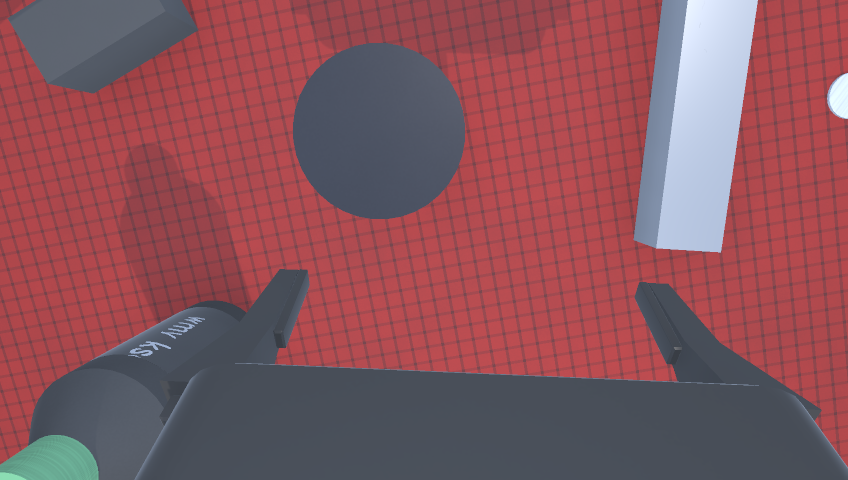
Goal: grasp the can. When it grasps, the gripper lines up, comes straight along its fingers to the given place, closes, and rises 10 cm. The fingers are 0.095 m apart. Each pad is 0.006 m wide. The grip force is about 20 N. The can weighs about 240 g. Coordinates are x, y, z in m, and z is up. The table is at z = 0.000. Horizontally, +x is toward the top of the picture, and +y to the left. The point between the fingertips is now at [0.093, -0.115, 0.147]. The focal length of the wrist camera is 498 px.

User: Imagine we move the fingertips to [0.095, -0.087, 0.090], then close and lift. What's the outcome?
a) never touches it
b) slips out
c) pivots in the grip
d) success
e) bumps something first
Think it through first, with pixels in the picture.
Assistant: Open fingertips: [278, 240] and [511, 249]
Their height above the table: 0.090 m
Way in: clear.
Between the pads: nothing. They close 0.014 m to the side of it.
Answer: a

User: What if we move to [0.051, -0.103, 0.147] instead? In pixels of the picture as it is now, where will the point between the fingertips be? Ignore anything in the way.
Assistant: [430, 417]

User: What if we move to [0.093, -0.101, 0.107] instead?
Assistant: [426, 258]

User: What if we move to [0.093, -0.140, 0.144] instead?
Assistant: [554, 281]

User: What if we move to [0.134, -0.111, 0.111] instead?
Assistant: [454, 147]

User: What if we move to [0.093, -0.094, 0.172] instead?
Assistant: [390, 306]

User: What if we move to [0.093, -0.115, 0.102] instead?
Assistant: [463, 256]

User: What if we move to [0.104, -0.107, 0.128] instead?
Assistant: [443, 235]

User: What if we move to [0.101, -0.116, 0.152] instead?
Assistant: [478, 260]
